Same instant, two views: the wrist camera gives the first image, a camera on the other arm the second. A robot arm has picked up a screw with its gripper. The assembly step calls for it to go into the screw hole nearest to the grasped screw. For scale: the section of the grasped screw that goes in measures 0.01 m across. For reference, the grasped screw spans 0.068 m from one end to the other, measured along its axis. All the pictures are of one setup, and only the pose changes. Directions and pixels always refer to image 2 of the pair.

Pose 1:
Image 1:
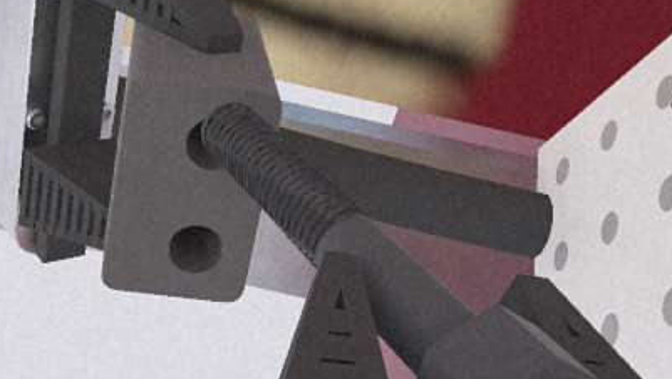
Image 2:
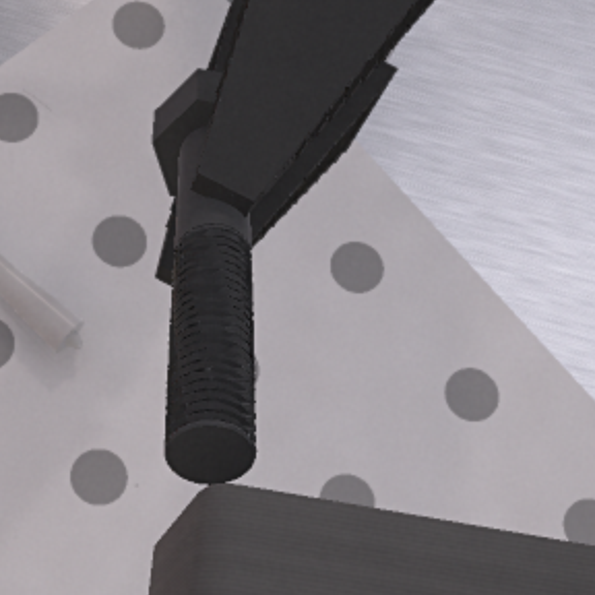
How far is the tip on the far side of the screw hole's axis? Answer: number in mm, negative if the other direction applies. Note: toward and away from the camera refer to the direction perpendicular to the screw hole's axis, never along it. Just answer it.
-1.4
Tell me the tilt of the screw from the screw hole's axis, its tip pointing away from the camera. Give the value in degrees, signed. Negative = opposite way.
-24
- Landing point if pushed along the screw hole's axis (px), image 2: (202, 531)

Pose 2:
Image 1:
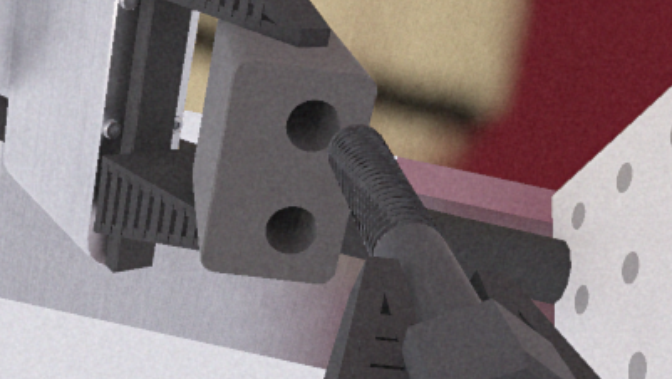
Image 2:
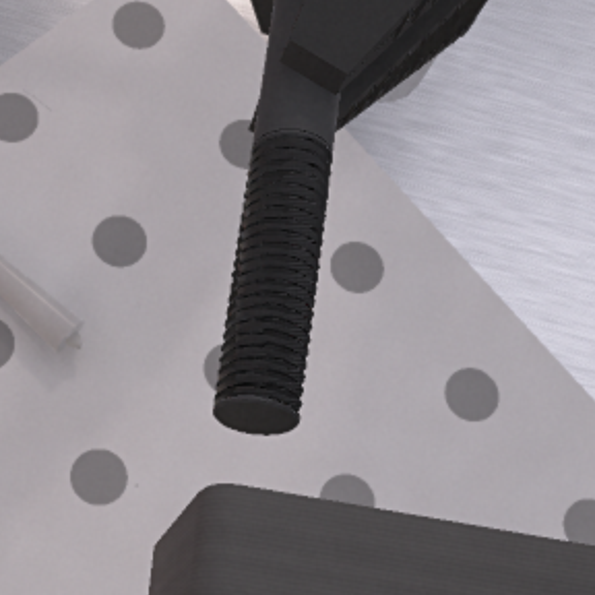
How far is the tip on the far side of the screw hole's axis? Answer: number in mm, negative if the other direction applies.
3.8
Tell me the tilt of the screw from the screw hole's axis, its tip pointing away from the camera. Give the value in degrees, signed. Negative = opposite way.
-1
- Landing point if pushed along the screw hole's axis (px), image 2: (243, 549)
